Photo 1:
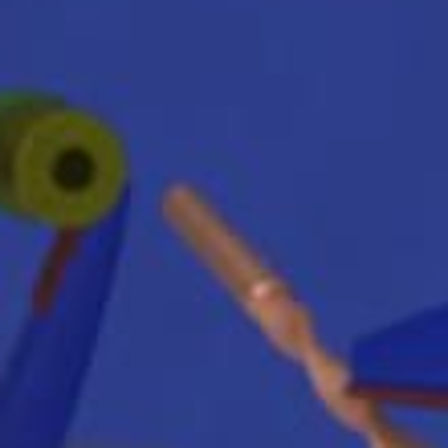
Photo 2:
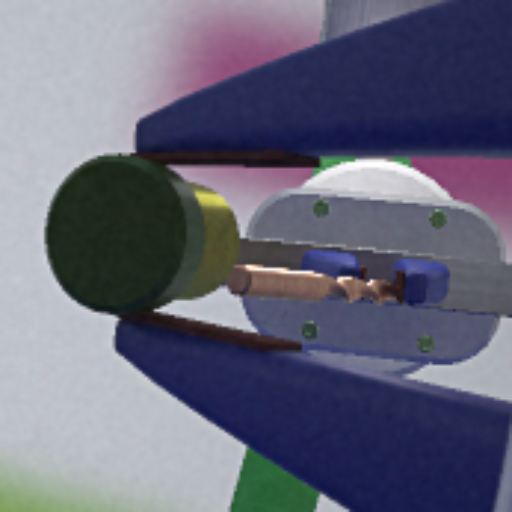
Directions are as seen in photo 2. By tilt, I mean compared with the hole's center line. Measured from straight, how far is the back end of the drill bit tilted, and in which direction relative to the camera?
15°, toward the camera
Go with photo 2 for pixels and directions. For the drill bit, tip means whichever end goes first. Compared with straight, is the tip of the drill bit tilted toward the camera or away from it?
The tip is tilted 15° away from the camera.
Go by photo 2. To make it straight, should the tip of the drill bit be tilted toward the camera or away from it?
The tip should be tilted 15° toward the camera.
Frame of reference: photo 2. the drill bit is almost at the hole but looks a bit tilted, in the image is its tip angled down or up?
its tip is angled up.
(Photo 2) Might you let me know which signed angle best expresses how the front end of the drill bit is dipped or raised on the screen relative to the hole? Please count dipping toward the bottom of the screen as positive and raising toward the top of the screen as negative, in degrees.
-2°
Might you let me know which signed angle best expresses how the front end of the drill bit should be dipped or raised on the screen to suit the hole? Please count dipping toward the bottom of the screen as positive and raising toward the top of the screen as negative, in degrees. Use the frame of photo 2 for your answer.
+2°
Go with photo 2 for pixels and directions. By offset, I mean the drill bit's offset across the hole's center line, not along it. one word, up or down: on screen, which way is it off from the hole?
down
